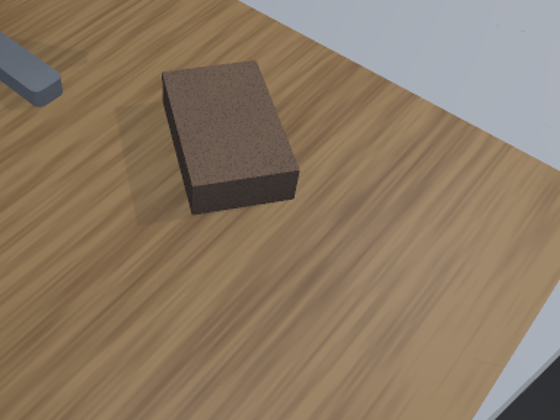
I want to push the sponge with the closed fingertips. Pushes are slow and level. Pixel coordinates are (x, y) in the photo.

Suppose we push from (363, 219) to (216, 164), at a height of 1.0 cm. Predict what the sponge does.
It slides, and turns clockwise by about 35° (seen from above).
